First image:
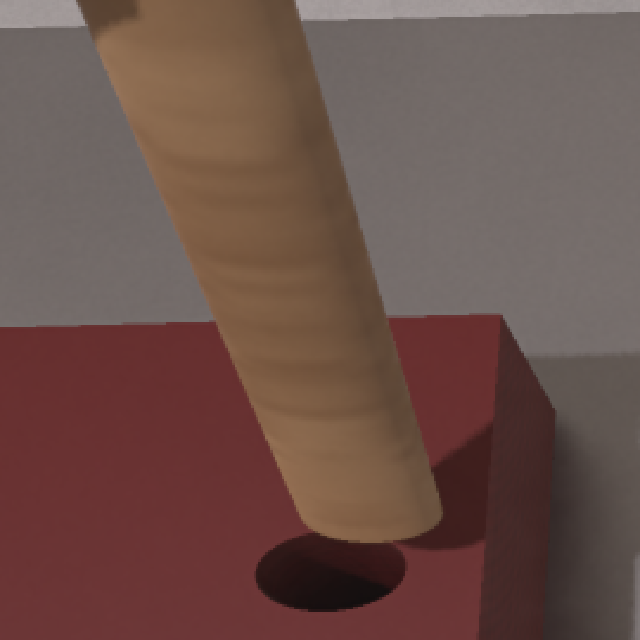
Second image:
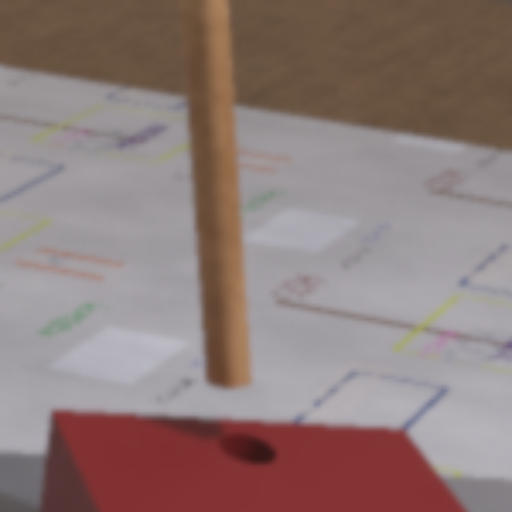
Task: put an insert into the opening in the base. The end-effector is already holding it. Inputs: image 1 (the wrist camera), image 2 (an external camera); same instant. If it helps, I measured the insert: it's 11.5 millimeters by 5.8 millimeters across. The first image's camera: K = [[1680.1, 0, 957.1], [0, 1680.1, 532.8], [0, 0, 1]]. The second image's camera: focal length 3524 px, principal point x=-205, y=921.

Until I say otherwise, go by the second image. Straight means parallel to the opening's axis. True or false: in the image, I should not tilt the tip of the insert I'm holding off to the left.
False
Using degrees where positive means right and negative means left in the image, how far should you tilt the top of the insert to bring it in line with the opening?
11.4°
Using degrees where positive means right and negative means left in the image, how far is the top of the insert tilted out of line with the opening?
-11.4°
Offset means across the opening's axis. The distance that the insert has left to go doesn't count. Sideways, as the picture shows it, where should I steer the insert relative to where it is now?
Further right
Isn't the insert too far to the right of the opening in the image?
No
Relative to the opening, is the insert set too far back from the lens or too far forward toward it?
Too far back from the lens, 5 mm.
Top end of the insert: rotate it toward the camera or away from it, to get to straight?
Toward
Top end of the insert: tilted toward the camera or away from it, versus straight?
Away
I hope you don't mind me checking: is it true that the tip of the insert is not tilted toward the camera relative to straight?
No
